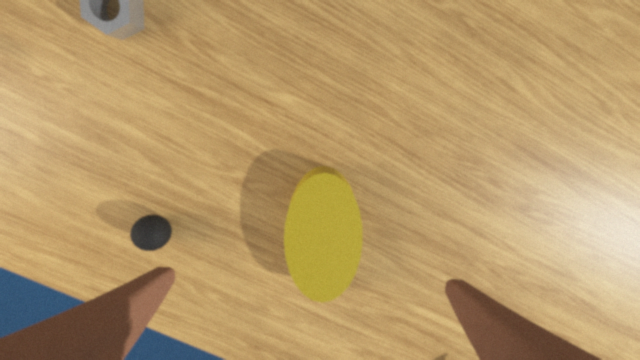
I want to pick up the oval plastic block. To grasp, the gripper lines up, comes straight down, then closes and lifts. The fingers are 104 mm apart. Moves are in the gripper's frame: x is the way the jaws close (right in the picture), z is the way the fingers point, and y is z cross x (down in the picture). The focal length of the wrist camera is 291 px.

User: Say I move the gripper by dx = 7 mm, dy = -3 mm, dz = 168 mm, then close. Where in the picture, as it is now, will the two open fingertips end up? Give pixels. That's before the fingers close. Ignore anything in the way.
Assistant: [268, 171] and [379, 176]

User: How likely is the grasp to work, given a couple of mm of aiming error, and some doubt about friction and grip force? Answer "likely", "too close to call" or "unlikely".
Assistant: unlikely
